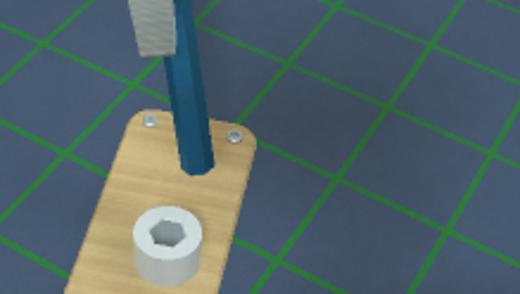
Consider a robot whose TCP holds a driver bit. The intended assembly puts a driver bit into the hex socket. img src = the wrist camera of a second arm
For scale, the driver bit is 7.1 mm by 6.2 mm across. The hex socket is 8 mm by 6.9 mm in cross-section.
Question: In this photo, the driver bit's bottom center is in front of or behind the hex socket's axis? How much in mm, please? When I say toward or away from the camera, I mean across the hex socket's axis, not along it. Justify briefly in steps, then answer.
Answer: Bottom at x=198, y=169, hex socket at x=167, y=232
Gap along the axis ≈ 12.7 mm
Pushed straight in, it lands at x=196, y=208
Its miss has a component of 24.5 px away from the viewer
Scale that way ≈ 3.59 px/mm
Offset = 24.5 / 3.59 = 6.8 mm
=> Behind, 6.8 mm

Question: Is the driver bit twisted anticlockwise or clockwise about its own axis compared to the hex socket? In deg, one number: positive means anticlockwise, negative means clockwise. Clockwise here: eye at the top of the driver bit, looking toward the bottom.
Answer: +12

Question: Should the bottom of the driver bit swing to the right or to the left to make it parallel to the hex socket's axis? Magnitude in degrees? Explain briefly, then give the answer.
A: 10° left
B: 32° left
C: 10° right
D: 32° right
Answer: Bottom at x=198, y=169
30 mm back along its center line: x=177, y=35
If it were straight, that would be at x=203, y=61
The difference has a component of 26.2 px to the left
At about 5.21 px/mm, that's 26.2 / 5.21 = 5.0 mm
Its top leans asin(5.0 / 30) = 10° that way, so its bottom points to the right
=> A

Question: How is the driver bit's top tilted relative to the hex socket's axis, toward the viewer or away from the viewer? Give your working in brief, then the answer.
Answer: If it were straight, the driver bit would be seen about 42° from end-on
It's seen about 62° from end-on
Its top leans 62 - 42 = 20° away from the viewer, so its bottom points toward the viewer
=> Away

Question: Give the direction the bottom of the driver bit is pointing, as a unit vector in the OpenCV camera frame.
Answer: [0.17, 0.88, 0.44]

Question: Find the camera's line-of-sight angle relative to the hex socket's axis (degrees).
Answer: 39°

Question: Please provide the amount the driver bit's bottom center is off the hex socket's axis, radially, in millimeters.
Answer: 9.1 mm
